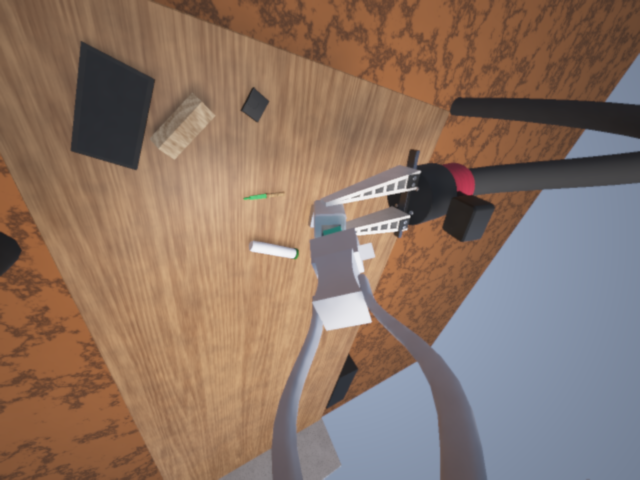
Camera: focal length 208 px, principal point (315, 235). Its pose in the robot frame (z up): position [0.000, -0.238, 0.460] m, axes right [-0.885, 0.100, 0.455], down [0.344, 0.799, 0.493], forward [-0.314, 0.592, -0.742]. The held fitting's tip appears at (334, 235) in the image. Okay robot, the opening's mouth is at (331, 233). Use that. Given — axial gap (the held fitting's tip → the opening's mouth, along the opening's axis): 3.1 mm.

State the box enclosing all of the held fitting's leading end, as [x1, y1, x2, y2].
[323, 225, 344, 243]
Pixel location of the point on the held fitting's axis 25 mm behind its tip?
(335, 249)
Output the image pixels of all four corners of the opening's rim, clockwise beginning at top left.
(321, 225), (340, 224), (340, 240), (321, 241)
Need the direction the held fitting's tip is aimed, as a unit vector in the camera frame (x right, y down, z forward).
[0.02, -0.54, 0.84]
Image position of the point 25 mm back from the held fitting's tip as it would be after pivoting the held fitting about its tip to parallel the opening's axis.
(336, 249)
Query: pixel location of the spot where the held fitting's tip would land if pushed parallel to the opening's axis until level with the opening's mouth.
(334, 233)
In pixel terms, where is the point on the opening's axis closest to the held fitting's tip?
(331, 234)
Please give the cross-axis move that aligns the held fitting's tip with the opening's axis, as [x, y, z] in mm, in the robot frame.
[2.7, -0.8, -1.4]
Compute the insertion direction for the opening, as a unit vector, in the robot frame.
[-0.45, 0.07, -0.89]
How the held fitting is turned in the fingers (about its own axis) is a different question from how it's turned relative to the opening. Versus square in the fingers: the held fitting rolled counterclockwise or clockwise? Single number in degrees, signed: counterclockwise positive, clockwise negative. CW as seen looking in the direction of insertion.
-15
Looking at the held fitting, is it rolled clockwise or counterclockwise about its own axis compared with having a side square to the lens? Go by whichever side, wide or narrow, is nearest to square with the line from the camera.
Counterclockwise
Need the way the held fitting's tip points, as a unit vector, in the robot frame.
[-0.47, 0.07, -0.88]
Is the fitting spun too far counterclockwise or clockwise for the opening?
Counterclockwise
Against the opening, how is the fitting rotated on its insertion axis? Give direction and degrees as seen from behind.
Anticlockwise 17°
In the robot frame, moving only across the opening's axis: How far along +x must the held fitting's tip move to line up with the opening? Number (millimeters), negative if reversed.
3
